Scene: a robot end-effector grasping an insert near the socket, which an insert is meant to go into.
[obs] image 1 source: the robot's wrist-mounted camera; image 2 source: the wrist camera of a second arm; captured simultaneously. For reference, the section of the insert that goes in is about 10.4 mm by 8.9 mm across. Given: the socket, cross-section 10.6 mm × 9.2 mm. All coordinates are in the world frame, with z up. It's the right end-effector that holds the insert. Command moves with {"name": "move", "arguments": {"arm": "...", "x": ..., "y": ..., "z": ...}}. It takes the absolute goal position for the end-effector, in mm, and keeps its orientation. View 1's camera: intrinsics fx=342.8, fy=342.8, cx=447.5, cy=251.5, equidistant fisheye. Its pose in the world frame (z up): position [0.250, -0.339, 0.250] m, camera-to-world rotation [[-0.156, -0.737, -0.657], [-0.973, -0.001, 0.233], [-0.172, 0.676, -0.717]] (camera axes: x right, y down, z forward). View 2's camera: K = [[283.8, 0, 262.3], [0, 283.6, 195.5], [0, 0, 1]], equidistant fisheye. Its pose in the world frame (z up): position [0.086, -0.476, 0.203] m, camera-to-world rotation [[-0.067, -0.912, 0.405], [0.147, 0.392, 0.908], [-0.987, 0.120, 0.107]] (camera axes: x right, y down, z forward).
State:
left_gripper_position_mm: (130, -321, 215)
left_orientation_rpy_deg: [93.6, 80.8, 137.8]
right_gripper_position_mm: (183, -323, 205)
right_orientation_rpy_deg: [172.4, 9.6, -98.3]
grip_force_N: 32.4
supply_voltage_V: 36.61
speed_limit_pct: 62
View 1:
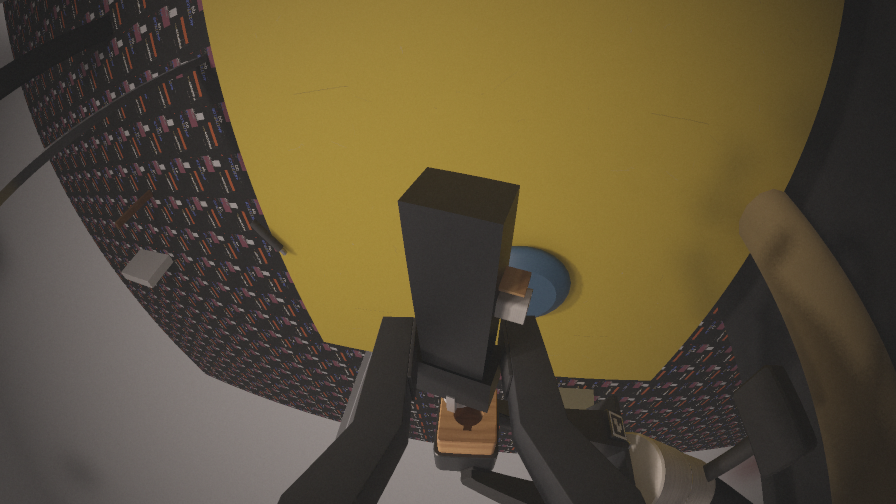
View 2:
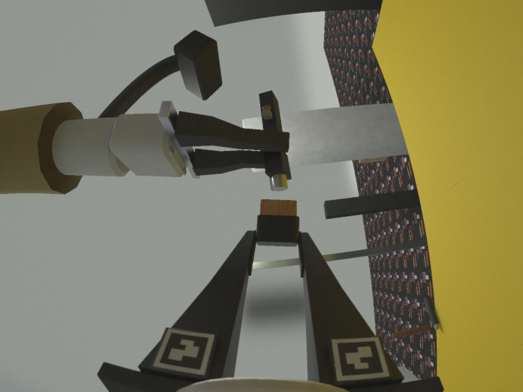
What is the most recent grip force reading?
32.4 N
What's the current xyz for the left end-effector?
(130, -321, 215)
